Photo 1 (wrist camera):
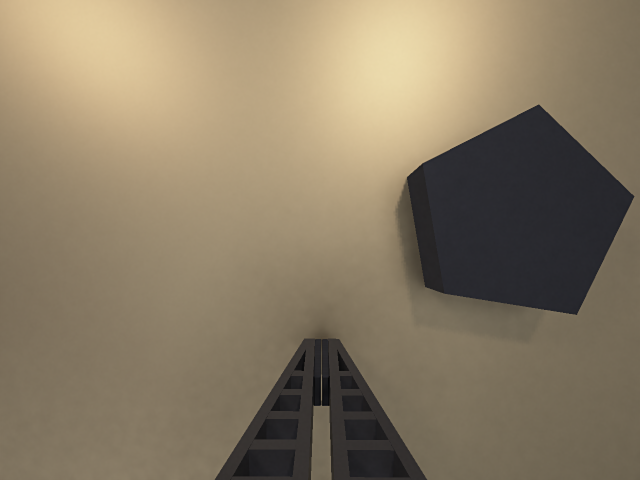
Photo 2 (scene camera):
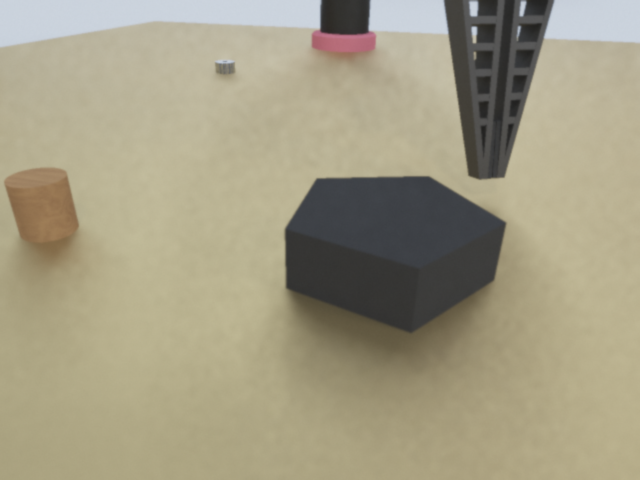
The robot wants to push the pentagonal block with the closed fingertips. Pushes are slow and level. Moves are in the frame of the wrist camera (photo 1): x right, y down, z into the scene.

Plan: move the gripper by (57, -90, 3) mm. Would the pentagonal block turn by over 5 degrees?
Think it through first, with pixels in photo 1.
The push goes from (321, 351) to (464, 123).
In photo 1, it goes mostly up.
The center of mass is at (506, 217).
The push's line passes left of the center of mass.
Pushing up, left of the center of mass, turns it clockwise.
Answer: Yes.

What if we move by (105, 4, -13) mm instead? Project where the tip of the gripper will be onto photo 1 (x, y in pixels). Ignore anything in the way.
(617, 374)

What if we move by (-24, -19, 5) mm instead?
(262, 300)
